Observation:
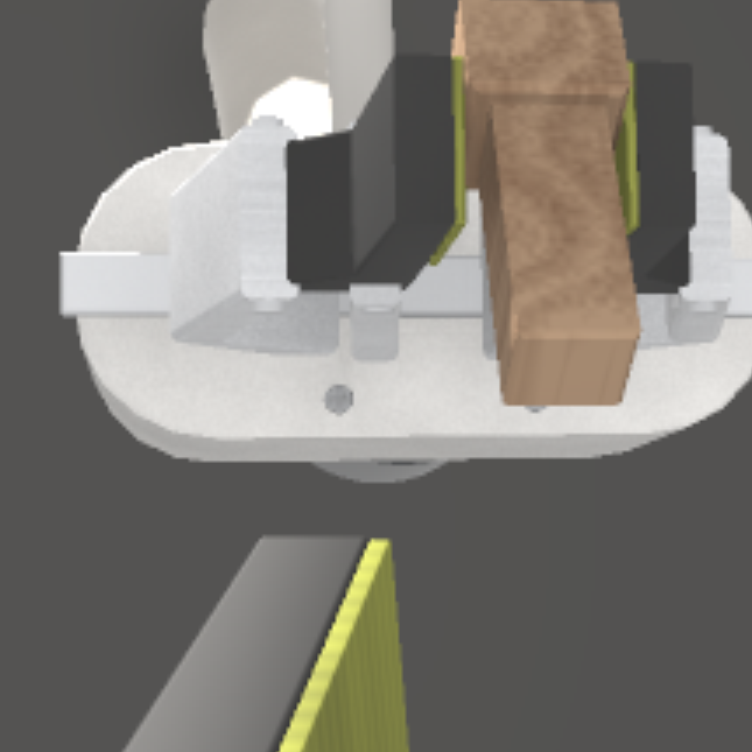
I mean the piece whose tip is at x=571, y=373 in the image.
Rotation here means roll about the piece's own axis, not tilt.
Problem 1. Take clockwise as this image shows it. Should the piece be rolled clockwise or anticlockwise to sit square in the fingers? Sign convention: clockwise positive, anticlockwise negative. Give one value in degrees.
0.0
